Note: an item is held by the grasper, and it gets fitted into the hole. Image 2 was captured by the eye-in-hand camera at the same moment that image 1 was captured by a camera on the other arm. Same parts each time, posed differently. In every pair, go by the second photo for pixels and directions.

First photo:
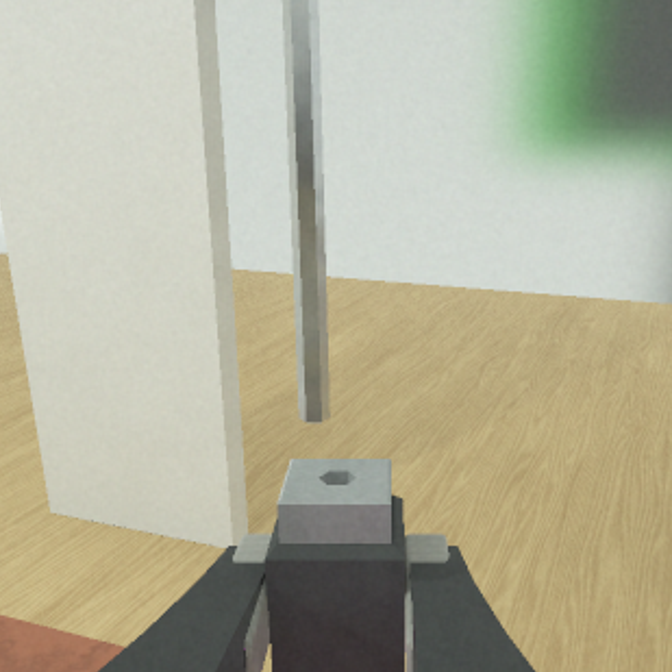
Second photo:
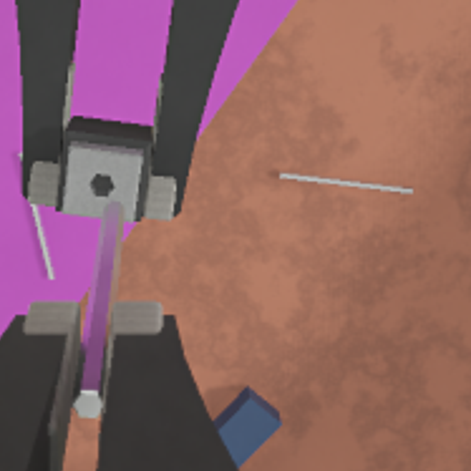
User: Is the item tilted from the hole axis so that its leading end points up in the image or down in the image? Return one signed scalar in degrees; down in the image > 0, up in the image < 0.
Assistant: -4
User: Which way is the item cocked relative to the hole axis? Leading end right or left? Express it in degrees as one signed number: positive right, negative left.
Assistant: 0
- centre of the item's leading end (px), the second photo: (114, 209)
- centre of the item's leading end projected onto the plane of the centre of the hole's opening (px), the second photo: (115, 199)

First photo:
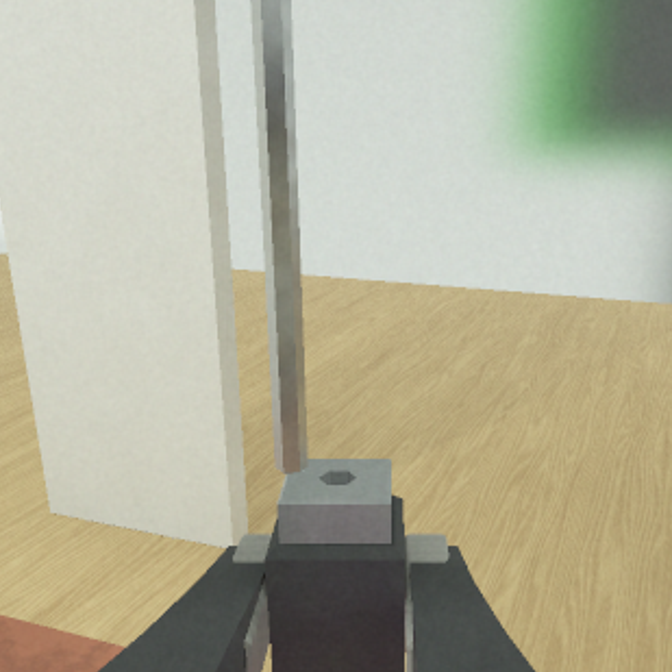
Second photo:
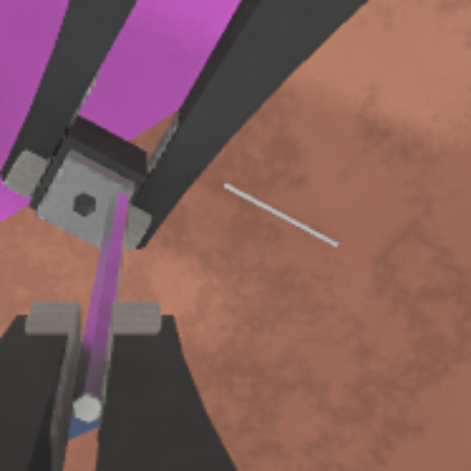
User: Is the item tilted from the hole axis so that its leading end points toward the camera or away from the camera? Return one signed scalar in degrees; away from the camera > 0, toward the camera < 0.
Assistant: -1
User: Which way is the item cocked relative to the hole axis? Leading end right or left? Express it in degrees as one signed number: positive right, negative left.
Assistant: 1
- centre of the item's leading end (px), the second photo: (120, 201)
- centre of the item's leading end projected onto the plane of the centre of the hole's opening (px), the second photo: (121, 195)

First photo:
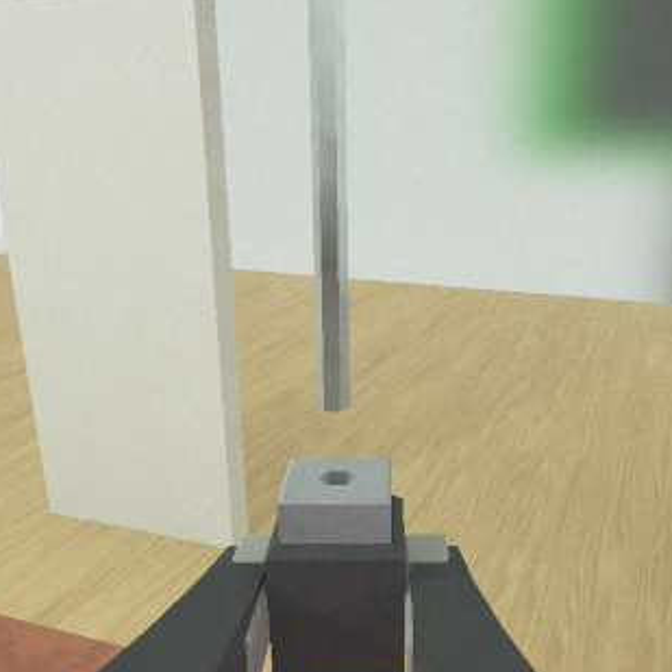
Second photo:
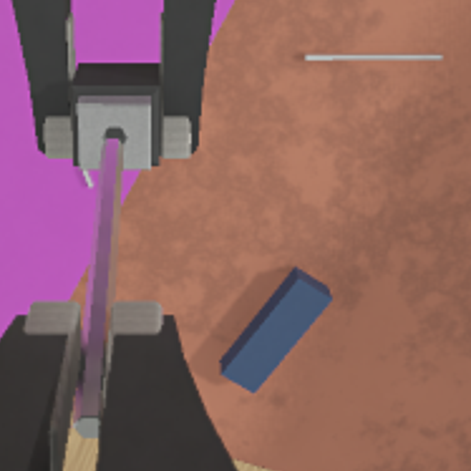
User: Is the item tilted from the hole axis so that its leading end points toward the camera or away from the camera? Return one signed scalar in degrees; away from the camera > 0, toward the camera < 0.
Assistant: -9
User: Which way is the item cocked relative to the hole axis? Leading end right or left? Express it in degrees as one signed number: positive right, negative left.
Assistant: -1
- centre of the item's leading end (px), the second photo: (112, 146)
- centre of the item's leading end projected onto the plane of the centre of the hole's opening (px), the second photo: (115, 128)

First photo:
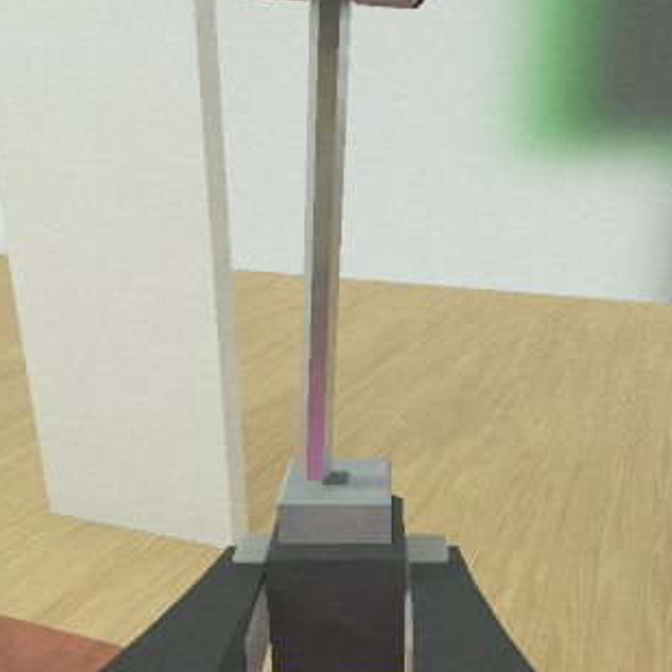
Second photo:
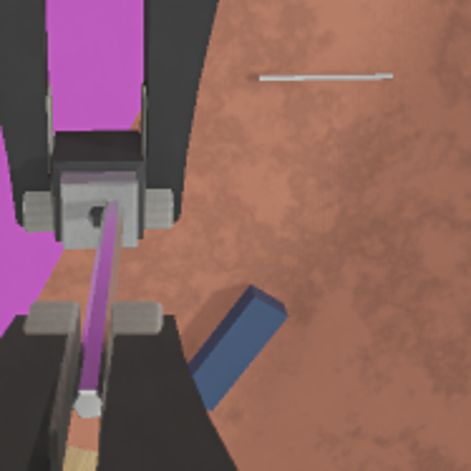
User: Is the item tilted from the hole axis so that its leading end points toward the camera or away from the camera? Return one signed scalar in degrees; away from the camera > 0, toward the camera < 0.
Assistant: 5
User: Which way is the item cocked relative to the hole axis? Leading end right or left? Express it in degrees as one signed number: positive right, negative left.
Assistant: 4
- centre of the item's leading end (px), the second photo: (114, 209)
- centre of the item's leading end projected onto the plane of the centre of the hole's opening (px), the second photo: (113, 206)

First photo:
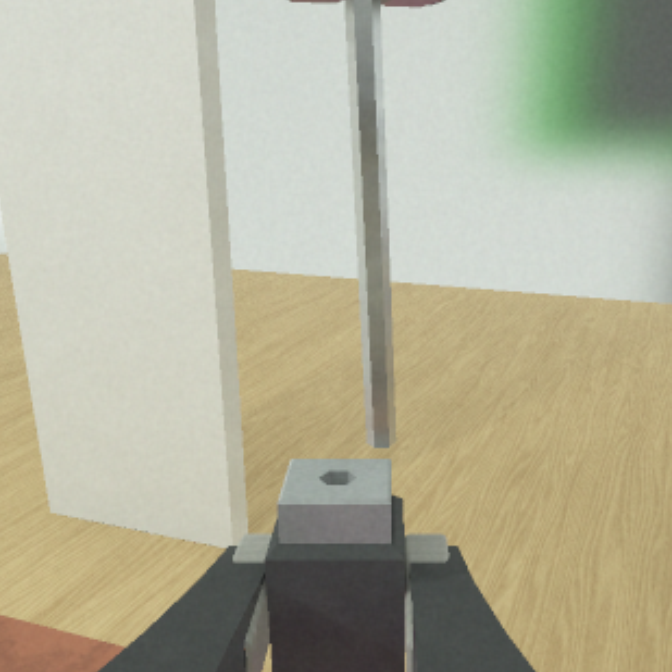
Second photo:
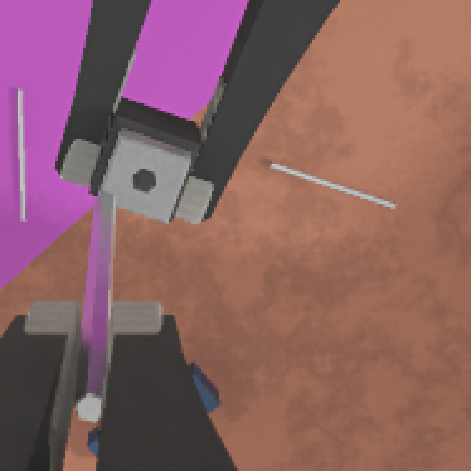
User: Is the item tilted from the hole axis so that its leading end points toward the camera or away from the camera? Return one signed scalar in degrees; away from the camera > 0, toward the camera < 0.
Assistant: -2
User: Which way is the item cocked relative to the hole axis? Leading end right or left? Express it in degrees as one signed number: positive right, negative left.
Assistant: -2
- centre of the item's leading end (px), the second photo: (105, 201)
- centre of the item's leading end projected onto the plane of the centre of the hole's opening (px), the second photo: (106, 196)

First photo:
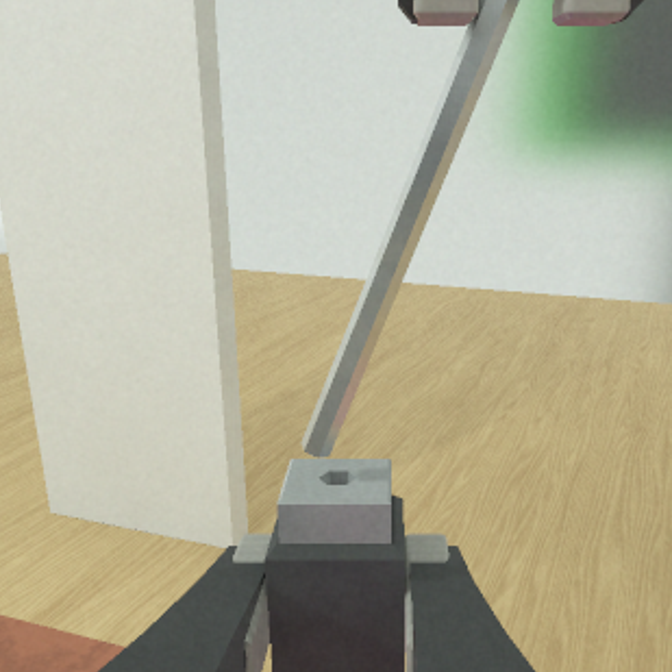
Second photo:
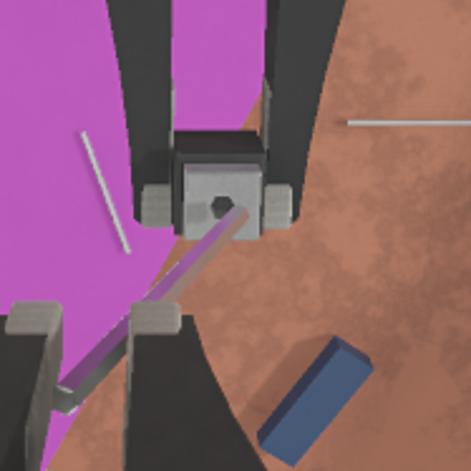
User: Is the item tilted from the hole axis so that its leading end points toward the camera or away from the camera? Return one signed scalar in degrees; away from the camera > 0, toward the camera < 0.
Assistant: 6
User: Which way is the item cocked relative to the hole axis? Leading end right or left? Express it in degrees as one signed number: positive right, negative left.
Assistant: 22
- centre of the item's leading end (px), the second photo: (239, 214)
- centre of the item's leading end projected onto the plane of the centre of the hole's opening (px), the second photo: (237, 207)
